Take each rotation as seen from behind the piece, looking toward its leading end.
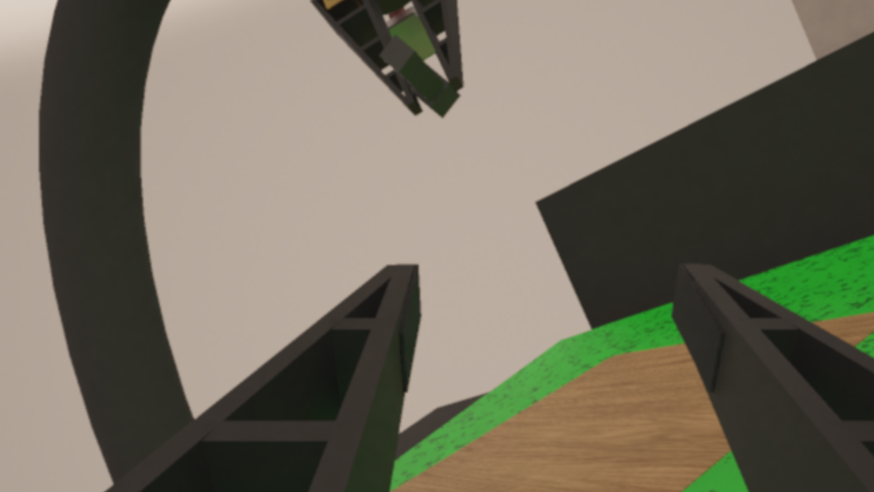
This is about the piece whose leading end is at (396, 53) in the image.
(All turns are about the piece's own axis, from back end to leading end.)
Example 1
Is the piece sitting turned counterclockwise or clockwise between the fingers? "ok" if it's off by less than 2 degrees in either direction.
Clockwise
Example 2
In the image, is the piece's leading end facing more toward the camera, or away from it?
Toward
